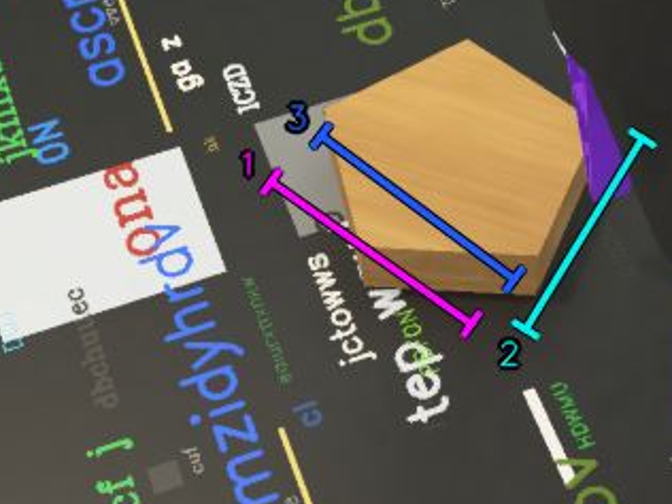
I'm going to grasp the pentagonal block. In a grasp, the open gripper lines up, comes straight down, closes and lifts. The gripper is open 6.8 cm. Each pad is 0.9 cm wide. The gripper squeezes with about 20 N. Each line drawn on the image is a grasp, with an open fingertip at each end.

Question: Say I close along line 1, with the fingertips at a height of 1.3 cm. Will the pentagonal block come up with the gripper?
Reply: No
